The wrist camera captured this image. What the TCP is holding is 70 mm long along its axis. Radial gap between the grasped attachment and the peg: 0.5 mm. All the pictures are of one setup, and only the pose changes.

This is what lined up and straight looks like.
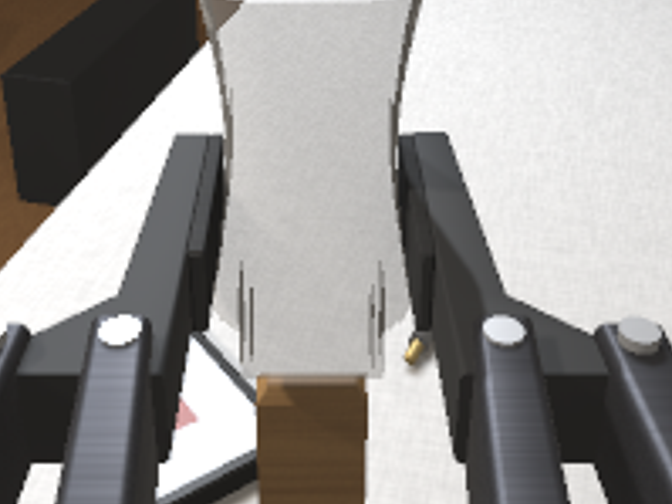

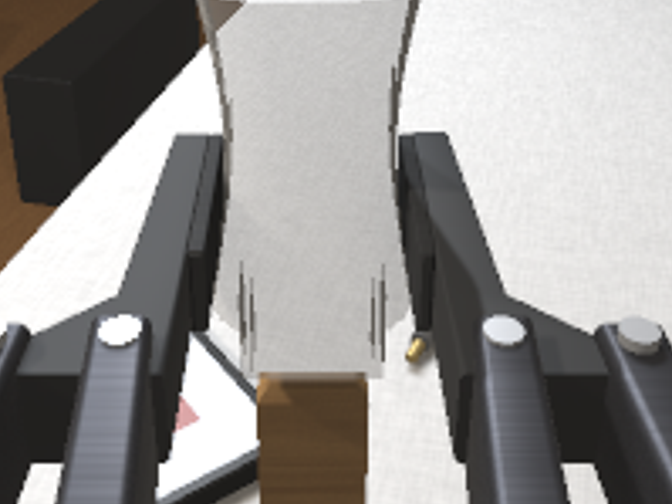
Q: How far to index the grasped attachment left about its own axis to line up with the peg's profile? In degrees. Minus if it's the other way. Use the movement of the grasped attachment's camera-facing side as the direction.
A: 0
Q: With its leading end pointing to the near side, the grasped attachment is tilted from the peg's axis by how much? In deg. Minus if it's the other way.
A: 0
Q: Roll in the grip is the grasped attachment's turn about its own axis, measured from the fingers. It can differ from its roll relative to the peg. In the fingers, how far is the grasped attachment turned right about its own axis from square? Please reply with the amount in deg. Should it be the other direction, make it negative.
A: 0
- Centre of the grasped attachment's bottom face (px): [312, 355]

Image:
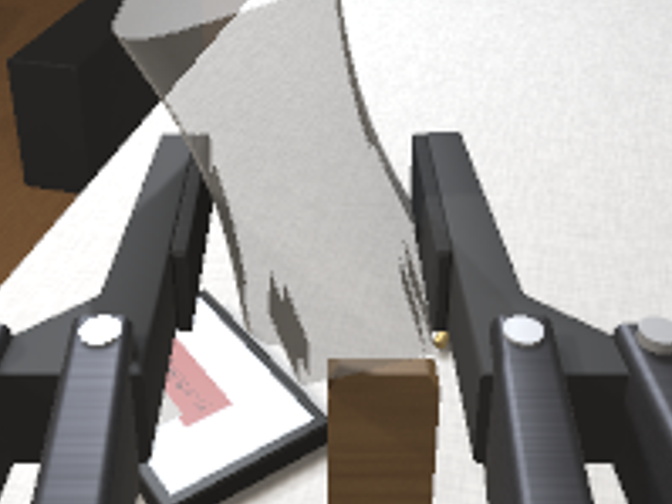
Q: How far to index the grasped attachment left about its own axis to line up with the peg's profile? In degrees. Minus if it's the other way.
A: 0
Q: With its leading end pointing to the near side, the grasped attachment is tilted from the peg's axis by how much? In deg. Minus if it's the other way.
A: -2
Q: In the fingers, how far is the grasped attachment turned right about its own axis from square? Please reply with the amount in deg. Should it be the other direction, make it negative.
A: 0
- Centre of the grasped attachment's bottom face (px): [365, 346]

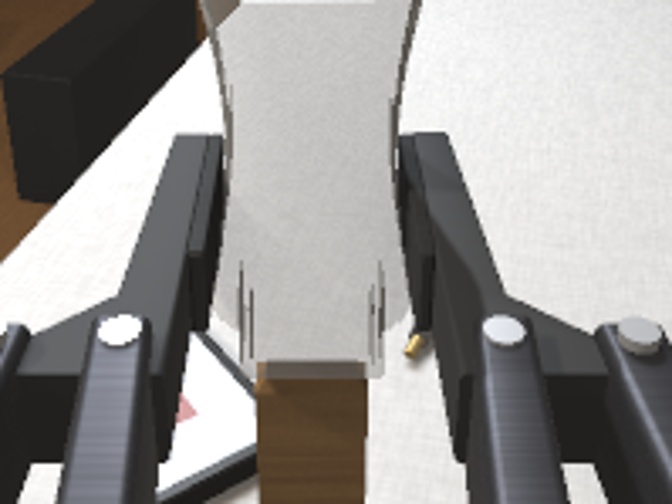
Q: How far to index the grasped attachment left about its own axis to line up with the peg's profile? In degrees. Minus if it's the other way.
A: 0
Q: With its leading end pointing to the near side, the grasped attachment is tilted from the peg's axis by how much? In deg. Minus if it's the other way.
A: 0
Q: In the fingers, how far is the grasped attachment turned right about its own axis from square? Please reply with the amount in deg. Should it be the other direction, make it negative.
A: 0
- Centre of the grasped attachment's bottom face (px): [311, 355]

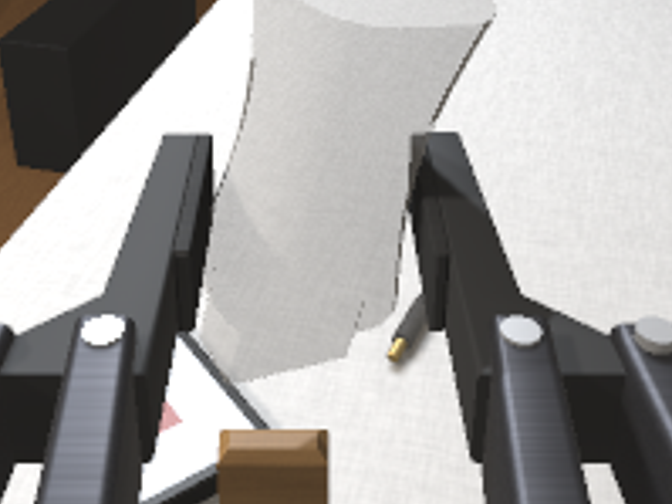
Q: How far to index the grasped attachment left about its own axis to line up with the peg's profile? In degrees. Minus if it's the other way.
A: 29
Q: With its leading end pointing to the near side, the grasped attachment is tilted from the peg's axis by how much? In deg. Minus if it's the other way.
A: -1
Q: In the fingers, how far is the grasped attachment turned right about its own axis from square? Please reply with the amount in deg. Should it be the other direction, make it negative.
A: 29
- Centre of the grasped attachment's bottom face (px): [273, 346]

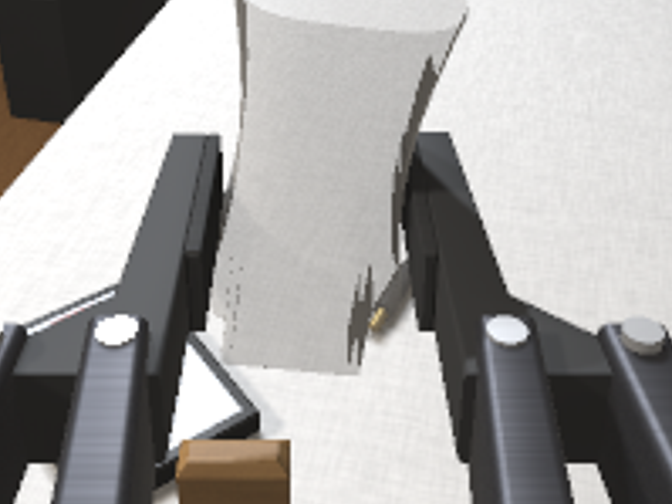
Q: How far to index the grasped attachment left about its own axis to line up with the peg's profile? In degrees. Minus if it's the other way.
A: 0
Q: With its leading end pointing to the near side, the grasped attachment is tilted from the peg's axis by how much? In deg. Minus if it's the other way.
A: 0
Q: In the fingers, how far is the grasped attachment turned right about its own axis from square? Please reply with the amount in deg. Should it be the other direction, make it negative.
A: 0
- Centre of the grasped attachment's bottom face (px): [290, 344]

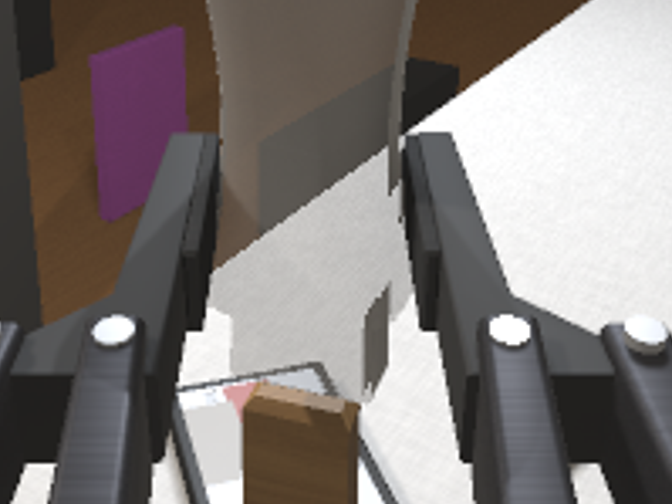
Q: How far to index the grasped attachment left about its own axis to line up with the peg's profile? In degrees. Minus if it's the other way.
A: -1
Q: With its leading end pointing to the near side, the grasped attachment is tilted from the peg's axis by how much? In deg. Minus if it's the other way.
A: 4
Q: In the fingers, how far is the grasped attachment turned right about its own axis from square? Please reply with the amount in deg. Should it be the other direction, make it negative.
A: -19
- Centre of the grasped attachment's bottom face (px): [310, 371]

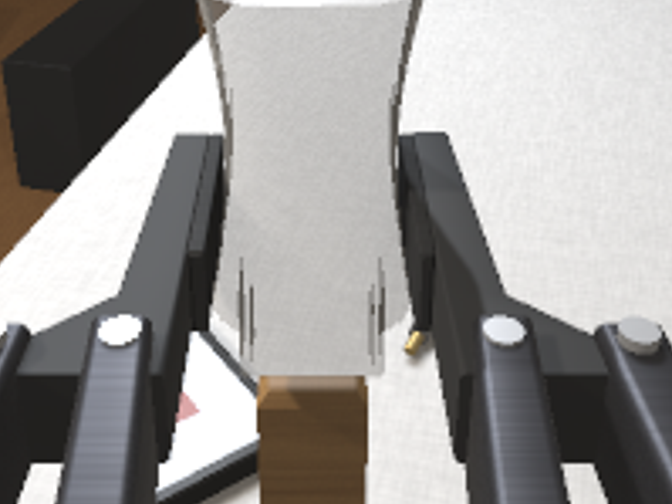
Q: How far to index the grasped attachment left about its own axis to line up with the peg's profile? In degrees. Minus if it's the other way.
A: 0
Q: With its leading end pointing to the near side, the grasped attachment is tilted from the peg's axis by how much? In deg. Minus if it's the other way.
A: 0
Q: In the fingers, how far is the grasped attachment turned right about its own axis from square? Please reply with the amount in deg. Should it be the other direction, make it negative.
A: 0
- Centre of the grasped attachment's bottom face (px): [311, 353]
